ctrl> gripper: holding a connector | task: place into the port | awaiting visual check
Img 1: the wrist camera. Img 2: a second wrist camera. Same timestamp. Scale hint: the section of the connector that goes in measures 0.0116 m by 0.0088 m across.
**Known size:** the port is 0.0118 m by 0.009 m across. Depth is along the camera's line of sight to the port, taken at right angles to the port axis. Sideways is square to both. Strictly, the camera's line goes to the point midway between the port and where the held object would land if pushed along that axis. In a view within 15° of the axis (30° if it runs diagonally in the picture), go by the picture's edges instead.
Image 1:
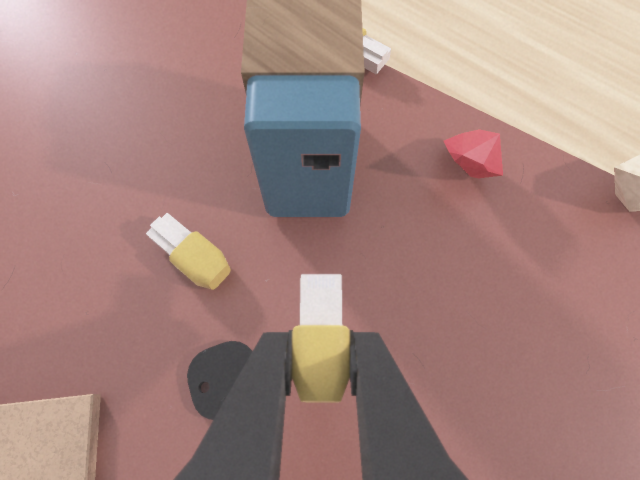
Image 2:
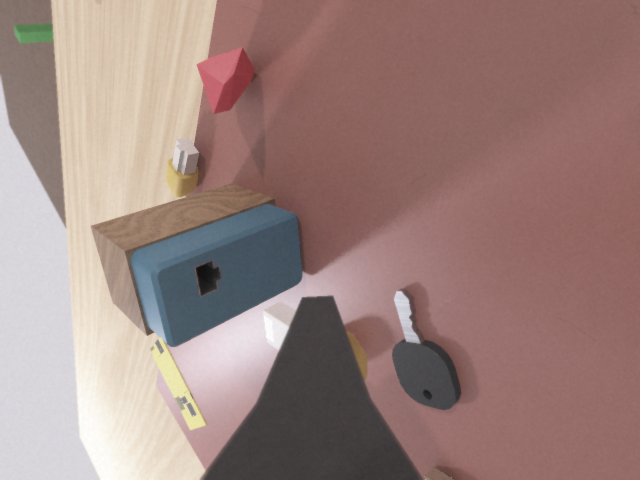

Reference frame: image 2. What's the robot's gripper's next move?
It's lined up and straight, so guide it straight in.
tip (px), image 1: x=321, y=277
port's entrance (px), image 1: x=321, y=160
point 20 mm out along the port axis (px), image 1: x=321, y=216
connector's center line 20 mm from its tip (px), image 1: x=320, y=347
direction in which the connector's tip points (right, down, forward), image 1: [0.00, -0.93, 0.37]
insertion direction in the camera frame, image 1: [0.00, -0.93, 0.37]
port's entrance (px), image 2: x=206, y=278
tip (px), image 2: x=273, y=321
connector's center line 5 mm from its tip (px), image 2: x=283, y=327
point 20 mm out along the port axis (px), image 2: x=237, y=298
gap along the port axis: 39.5 mm
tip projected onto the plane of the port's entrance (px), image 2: x=206, y=278
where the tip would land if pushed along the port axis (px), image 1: x=321, y=160
